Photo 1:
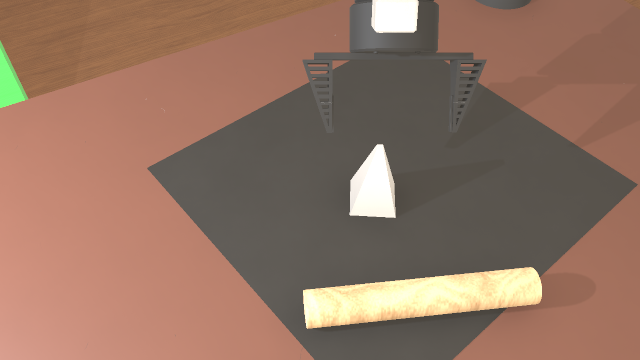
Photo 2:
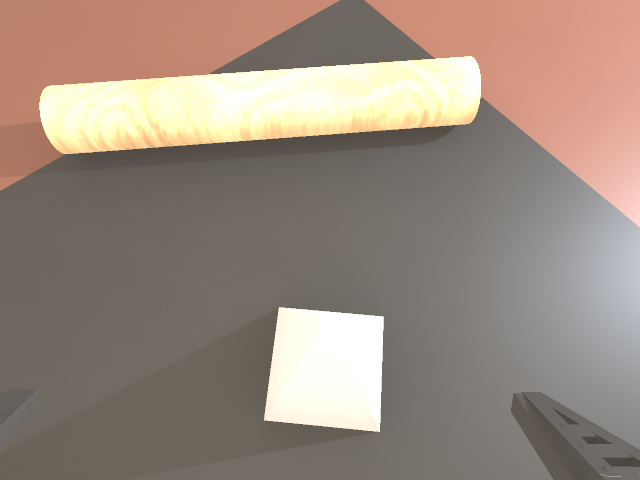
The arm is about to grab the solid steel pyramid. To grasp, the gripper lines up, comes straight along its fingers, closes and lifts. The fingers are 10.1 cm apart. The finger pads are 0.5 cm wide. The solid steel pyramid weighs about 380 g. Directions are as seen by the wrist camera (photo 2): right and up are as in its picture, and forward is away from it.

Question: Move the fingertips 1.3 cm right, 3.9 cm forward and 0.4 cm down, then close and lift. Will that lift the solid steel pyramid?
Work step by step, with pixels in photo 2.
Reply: Open fingertips: [166, 365] and [495, 367]
Their height above the table: 3.4 cm
Way in: clear.
The fingers overlap it by 1.2 cm from their tips.
Width at the pads: 2.4 cm
Once gripped, the pads press on it about 15° from head-on.
Weight: about 380 g
Center of mass: [327, 358]
The pads can hold that.
Answer: Yes

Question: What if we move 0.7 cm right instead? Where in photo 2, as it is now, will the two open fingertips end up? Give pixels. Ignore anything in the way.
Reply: [75, 398] and [544, 401]
